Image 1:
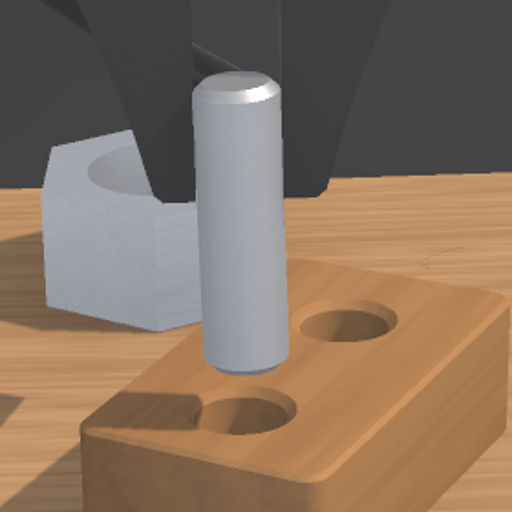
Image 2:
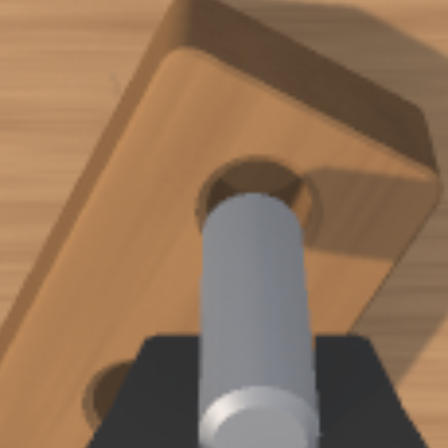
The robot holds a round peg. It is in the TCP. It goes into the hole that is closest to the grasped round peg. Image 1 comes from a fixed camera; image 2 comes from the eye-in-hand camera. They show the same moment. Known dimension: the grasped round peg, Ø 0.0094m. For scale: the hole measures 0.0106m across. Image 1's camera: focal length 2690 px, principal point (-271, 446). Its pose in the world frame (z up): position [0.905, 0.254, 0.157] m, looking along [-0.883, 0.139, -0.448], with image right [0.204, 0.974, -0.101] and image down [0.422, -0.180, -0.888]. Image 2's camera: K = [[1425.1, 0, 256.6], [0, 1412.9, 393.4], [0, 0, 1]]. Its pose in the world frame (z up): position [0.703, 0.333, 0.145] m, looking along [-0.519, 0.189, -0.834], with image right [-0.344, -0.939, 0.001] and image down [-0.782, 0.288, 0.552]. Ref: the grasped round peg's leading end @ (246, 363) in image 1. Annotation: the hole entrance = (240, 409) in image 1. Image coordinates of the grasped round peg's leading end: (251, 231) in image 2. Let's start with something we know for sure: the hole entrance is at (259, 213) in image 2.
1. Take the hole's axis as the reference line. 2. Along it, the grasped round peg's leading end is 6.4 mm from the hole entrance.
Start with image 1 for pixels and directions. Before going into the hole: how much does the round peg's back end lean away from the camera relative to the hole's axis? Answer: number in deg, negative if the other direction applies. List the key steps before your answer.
Leading end at (246, 363)
30 mm back along its center line: (236, 108)
If it were straight, that would be at (242, 112)
The difference has a component of 4.2 px further from the camera
At about 3.24 px/mm, that's 4.2 / 3.24 = 1.3 mm
Its back end leans asin(1.3 / 30) = 2° that way, so its leading end points nearer to the camera
Answer: 2
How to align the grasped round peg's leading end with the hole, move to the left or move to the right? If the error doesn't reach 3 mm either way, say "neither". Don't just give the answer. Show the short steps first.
Leading end at (246, 363), hole at (240, 409)
Gap along the axis ≈ 6.4 mm
Pushed straight in, it lands at (247, 413)
Its miss has a component of 6.8 px to the right
Scale that way ≈ 8.92 px/mm
Offset = 6.8 / 8.92 = 0.8 mm
Answer: neither
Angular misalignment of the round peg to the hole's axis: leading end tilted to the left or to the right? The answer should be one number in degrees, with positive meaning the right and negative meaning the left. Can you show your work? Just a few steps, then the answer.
Leading end at (246, 363)
30 mm back along its center line: (236, 108)
If it were straight, that would be at (242, 112)
The difference has a component of 6.0 px to the left
At about 9.42 px/mm, that's 6.0 / 9.42 = 0.6 mm
Its back end leans asin(0.6 / 30) = 1° that way, so its leading end points to the right
Answer: 1
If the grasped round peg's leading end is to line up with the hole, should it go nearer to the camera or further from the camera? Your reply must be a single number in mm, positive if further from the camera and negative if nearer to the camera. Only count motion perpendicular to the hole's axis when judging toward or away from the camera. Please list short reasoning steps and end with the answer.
Image 1: leading end at (246, 363), hole at (240, 409)
Image 2: leading end at (251, 231), hole at (259, 213)
Let g be the gap along the axis, d the offset away from image 1's camera, and s the offset to the right in image 1
s ≈ 0.8 mm
In image 1 it looks 5.2 mm out along the axis: 0.89 g + 0.45 d = 5.2
In image 2 it looks 1.8 mm out along the axis: 0.44 g + 0.9 d - 0.02 s = 1.8
Solving: g = 6.4 mm, d = -1.1 mm
Answer: 1.1
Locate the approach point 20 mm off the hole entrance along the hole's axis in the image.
(237, 248)
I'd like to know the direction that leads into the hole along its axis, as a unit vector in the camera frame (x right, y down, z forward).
[0.10, 0.89, 0.45]
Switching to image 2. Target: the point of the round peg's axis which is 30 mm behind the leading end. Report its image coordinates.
(258, 419)
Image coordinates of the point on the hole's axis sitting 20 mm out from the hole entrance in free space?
(259, 313)
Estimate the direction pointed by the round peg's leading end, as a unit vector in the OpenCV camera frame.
[-0.02, -0.59, 0.81]
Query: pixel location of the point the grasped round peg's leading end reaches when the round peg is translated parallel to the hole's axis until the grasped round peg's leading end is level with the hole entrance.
(251, 202)
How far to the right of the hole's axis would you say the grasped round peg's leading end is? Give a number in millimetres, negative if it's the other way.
-0.7
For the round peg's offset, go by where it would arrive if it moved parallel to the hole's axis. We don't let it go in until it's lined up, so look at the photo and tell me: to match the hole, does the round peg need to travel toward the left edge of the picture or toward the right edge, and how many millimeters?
Toward the right edge, 0.7 mm
